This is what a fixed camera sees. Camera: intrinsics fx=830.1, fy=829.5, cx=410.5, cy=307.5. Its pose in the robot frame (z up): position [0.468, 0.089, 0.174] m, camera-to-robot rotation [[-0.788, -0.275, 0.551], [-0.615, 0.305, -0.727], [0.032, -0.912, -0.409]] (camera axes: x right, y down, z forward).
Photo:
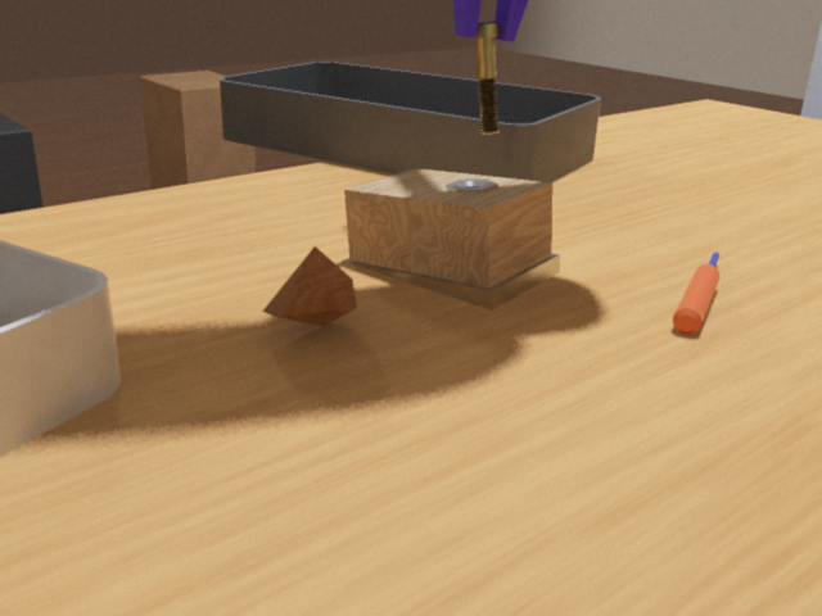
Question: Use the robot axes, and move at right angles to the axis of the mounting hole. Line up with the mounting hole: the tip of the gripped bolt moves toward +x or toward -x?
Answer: +x
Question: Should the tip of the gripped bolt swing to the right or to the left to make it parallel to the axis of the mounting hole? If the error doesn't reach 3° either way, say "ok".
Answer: ok
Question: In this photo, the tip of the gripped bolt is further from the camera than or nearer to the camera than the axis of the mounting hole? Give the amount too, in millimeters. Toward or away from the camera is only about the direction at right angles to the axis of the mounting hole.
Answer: Can't tell exactly from this view: probably between 3 mm nearer and 8 mm further. A closer look or another angle would help.
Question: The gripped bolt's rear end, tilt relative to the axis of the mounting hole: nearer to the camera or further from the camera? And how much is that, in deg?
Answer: 1° further
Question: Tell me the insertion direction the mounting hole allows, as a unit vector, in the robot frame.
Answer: [-0.10, 0.00, -0.99]
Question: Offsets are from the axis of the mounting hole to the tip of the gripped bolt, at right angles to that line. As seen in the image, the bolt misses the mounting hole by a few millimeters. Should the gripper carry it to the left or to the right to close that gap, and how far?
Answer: To the left, 8 mm
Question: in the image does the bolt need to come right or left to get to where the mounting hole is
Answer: left
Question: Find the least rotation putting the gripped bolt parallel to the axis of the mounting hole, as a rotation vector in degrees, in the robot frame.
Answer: [0, -3, 0]
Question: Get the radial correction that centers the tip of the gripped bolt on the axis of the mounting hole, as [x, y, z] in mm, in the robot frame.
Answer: [4.8, 6.9, -0.5]
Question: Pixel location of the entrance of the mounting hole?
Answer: (471, 184)
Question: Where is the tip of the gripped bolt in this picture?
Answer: (489, 132)
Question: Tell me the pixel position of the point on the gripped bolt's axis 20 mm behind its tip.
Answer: (487, 83)
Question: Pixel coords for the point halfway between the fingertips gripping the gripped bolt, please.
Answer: (484, 38)
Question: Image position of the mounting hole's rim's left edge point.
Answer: (461, 184)
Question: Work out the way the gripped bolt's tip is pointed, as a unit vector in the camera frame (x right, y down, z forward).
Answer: [0.08, 0.94, 0.32]
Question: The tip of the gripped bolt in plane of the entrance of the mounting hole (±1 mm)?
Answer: No
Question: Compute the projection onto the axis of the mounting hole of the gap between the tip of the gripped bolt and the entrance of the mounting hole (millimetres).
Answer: 21
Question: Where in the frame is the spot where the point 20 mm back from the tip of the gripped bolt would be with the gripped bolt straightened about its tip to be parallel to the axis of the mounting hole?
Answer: (489, 83)
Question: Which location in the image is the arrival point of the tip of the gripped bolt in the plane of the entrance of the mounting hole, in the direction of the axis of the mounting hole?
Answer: (490, 181)
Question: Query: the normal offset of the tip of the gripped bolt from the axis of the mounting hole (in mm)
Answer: 8
